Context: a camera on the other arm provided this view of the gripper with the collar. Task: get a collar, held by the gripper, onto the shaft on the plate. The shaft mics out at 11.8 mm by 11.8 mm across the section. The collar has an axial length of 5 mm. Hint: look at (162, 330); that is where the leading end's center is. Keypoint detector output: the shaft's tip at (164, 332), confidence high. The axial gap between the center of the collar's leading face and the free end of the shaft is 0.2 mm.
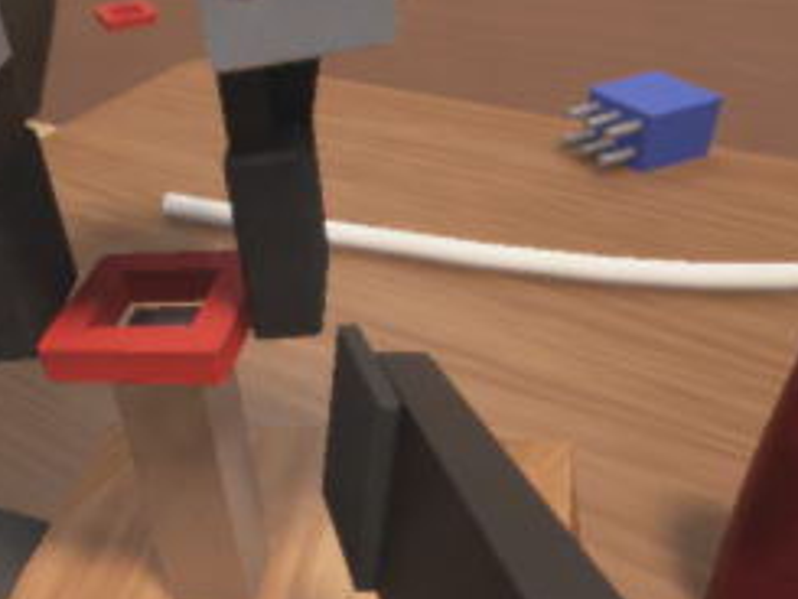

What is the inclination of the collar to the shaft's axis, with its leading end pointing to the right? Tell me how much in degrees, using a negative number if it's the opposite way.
0
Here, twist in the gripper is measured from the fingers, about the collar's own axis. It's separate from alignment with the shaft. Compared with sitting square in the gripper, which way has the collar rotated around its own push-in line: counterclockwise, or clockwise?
It has rotated clockwise, by 9 degrees.
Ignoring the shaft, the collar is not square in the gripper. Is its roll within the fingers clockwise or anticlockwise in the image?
Clockwise
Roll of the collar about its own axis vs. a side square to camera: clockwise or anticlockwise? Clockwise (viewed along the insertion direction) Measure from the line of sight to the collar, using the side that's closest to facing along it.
Clockwise
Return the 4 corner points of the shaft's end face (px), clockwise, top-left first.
(136, 307), (223, 306), (196, 359), (103, 358)
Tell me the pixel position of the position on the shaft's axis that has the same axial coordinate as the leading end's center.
(164, 330)
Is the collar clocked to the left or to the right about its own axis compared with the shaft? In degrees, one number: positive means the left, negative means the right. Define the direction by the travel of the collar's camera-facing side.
0
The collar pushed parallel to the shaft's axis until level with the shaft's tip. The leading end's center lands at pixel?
(163, 332)
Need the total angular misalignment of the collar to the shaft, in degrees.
0
